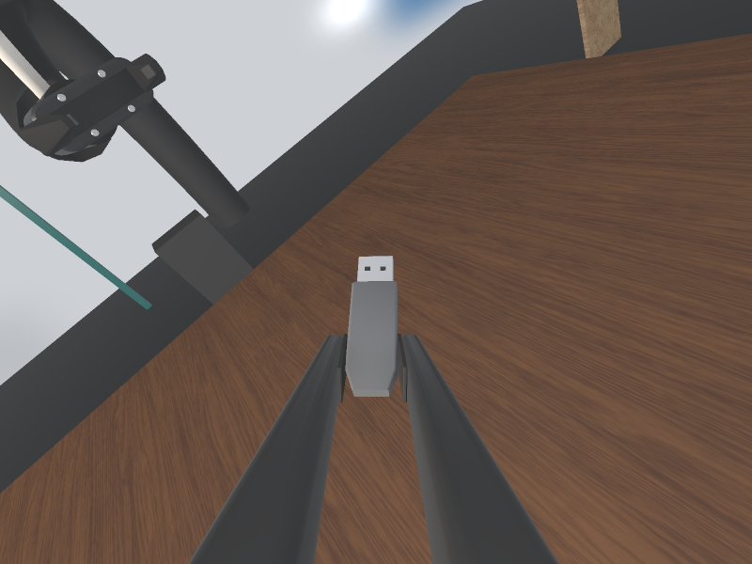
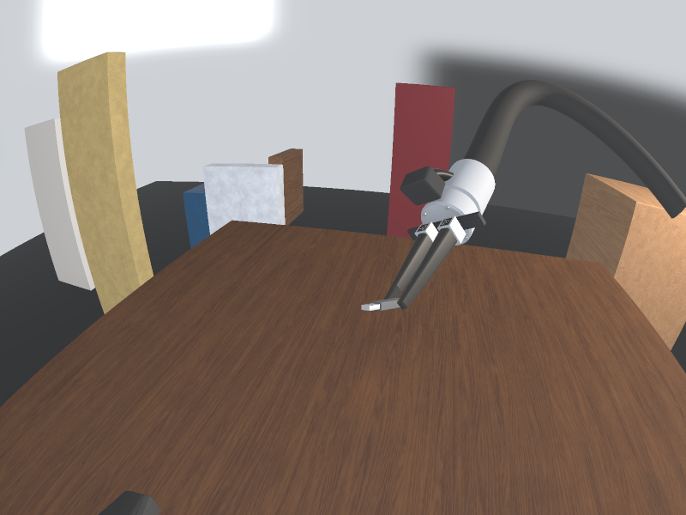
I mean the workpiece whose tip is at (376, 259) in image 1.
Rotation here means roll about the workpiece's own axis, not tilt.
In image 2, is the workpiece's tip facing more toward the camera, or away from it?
Toward
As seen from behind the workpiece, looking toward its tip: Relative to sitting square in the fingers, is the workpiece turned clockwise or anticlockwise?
Anticlockwise
